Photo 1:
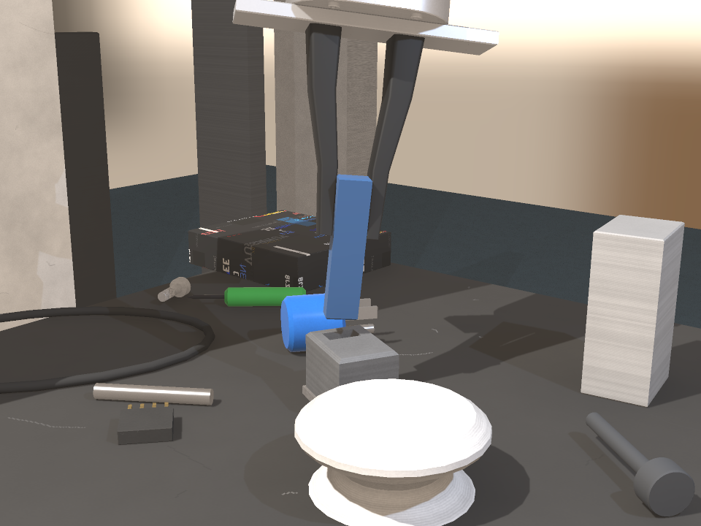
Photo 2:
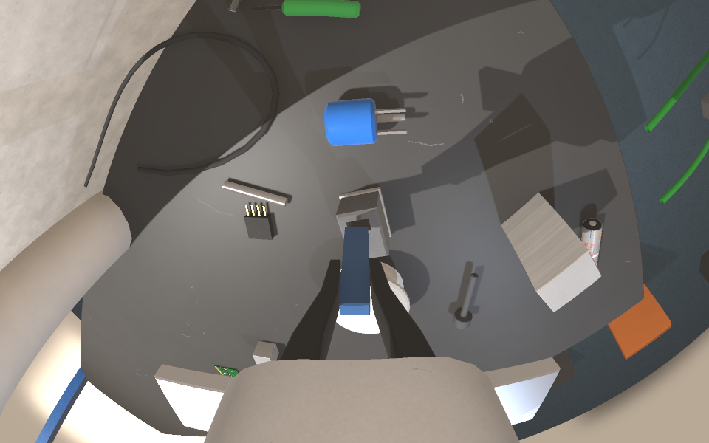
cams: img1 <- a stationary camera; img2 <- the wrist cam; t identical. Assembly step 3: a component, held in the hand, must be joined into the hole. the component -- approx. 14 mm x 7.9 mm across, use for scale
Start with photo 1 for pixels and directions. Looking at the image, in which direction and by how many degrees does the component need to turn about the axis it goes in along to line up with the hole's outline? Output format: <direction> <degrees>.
counterclockwise 13.9

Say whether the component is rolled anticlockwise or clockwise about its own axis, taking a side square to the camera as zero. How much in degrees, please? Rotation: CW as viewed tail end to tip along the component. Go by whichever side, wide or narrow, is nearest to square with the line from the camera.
Anticlockwise, 11.1°

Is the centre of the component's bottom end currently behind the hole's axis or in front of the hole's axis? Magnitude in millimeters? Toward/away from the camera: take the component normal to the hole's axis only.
Behind, 0.9 mm

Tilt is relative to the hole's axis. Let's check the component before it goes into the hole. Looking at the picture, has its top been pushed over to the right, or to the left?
Right

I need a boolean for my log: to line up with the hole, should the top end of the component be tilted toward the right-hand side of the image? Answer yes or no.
no

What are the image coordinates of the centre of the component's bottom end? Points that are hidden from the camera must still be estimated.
(340, 316)

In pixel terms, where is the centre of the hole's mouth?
(341, 334)

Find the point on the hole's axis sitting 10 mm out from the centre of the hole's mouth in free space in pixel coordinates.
(341, 312)

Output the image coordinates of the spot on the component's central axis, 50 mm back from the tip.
(351, 205)

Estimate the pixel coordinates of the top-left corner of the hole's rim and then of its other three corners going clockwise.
(322, 333), (353, 329), (361, 335), (329, 340)

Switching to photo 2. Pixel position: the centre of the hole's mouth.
(358, 226)

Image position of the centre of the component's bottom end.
(356, 231)

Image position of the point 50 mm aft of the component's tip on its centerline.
(355, 290)

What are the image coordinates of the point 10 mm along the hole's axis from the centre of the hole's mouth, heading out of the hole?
(357, 234)

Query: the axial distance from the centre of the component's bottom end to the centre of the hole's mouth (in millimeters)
7.8 mm

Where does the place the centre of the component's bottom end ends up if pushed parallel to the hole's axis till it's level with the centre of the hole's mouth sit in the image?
(357, 225)

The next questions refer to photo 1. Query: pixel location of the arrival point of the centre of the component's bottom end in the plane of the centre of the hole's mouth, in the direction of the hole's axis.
(340, 333)

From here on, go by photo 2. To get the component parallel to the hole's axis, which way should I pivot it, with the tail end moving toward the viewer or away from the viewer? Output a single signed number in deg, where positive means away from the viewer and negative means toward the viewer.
-1.3

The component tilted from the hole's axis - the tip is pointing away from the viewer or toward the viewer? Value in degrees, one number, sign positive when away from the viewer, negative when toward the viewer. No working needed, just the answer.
-1.3

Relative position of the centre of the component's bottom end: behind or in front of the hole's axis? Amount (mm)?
In front, 0.9 mm
